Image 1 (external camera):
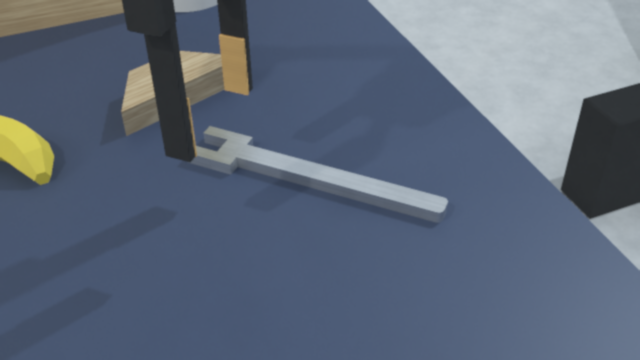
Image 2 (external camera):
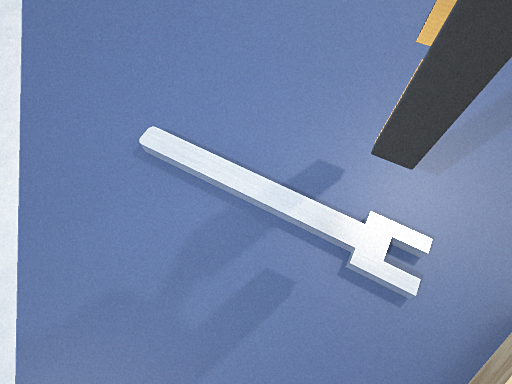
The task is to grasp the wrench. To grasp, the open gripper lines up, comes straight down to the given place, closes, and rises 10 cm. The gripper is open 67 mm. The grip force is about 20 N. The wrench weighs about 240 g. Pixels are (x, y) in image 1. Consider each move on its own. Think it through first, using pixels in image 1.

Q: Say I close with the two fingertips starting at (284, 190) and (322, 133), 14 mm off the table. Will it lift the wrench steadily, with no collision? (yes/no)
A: Way in: clear.
Between the pads: nothing. They close 5 mm short of it.
Answer: no

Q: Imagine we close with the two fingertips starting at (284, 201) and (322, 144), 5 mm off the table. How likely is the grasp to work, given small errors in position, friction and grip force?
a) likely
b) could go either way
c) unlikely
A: Way in: clear.
The fingers overlap it by 4 mm from their tips.
Width at the pads: 15 mm
Once gripped, the pads press on it head-on.
Weight: about 240 g
Center of mass: (304, 172), 0 mm horizontally from the middle of where it's gripped
The pads can hold that.
Answer: a

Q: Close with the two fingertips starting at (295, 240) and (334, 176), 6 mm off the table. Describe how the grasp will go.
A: Way in: a finger hits the wrench at (346, 174).
Answer: A finger hits the wrench on the way in.
